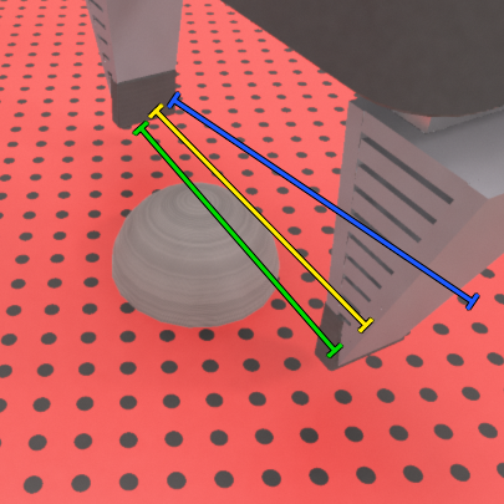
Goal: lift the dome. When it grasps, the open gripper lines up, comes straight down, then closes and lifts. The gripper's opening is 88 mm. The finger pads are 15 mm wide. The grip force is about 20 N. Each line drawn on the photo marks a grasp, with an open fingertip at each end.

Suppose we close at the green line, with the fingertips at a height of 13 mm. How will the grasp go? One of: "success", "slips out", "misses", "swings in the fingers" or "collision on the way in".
slips out
